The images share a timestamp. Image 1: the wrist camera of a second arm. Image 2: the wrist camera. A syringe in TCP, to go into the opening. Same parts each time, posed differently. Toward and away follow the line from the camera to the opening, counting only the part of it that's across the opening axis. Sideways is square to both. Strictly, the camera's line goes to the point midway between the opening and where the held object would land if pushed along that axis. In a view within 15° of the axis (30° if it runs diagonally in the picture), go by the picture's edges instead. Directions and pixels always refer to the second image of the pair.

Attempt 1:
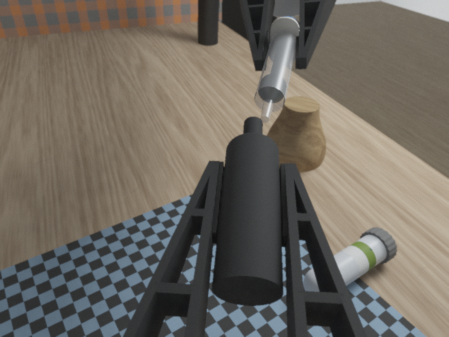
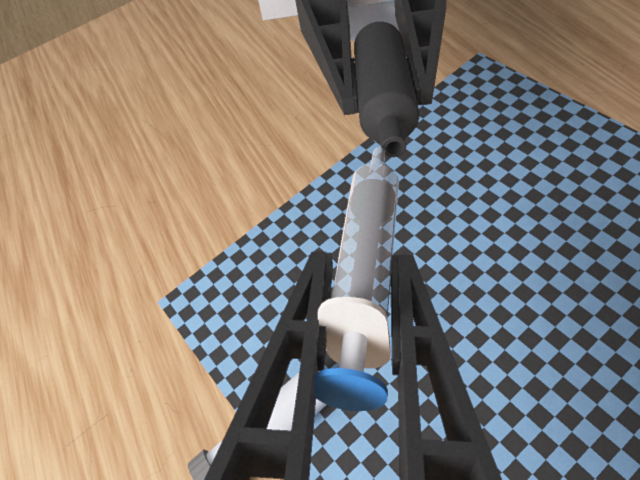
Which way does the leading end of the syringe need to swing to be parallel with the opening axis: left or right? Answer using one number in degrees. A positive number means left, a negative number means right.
+9
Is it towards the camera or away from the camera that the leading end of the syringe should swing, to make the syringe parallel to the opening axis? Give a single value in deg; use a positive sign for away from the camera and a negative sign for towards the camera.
+1
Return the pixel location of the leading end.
(379, 151)
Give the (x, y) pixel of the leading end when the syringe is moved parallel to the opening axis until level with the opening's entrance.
(378, 148)

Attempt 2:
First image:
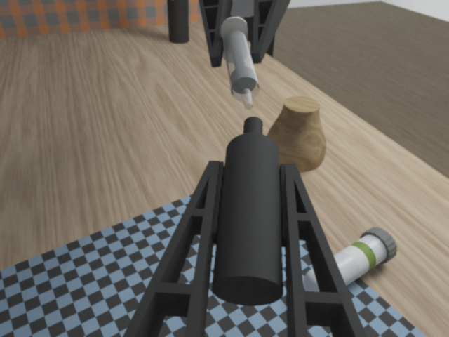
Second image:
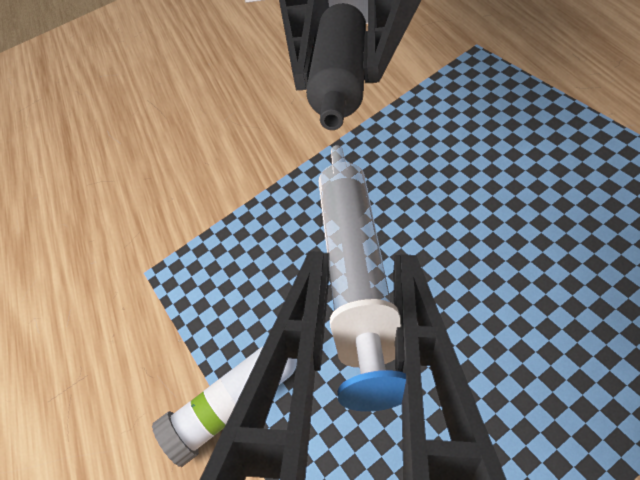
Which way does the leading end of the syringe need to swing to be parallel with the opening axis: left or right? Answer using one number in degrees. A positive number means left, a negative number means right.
-10
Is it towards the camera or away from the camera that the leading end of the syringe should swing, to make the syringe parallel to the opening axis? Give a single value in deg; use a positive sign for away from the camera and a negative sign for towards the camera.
+2
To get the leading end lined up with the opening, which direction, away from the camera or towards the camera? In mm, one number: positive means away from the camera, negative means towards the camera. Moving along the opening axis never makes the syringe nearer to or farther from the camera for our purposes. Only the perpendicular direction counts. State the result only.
-1.8
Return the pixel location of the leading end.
(336, 150)
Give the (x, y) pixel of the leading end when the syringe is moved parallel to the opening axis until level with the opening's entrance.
(339, 125)

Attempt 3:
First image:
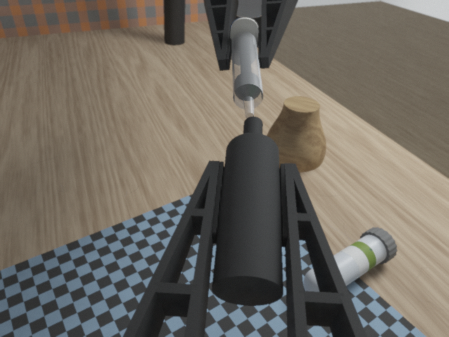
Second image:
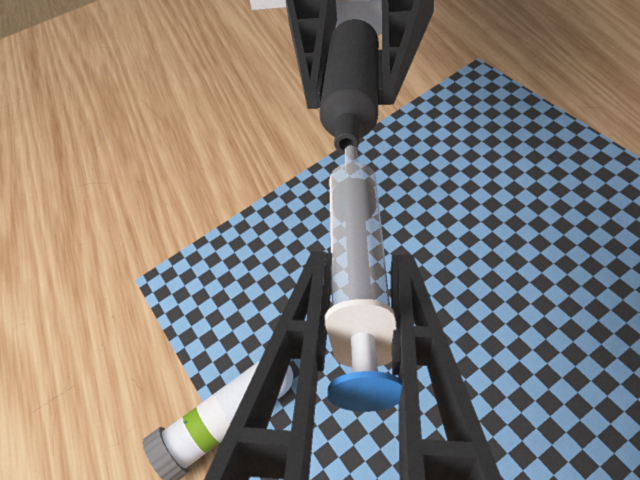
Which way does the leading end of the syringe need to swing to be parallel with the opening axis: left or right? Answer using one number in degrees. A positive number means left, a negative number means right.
-5
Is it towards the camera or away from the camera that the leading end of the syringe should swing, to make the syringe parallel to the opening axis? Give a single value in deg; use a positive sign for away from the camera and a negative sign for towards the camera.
+2
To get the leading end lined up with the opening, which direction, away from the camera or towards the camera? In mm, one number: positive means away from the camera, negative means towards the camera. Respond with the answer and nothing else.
+0.8
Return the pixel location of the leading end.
(350, 150)
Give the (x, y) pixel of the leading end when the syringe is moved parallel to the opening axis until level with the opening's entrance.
(351, 142)

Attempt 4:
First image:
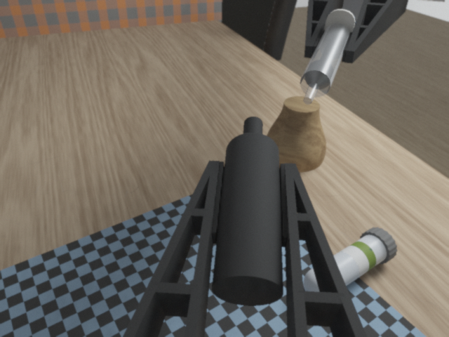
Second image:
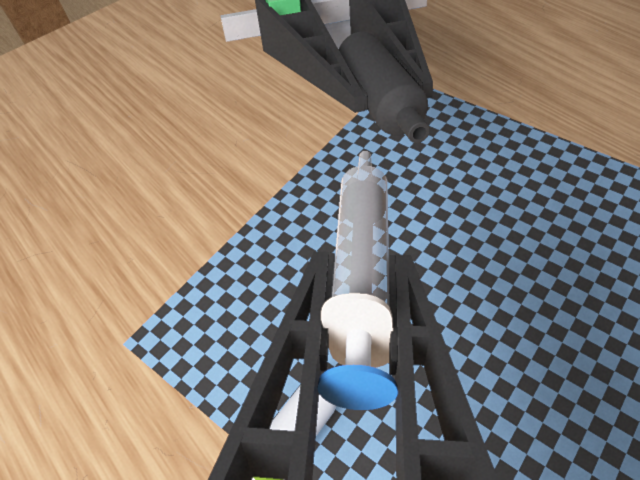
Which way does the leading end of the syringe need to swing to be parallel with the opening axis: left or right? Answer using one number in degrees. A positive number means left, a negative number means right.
+18
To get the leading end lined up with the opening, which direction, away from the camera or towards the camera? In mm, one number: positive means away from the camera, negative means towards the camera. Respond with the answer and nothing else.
+15.3
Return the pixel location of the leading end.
(365, 155)
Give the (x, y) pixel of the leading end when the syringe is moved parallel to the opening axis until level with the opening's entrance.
(355, 137)
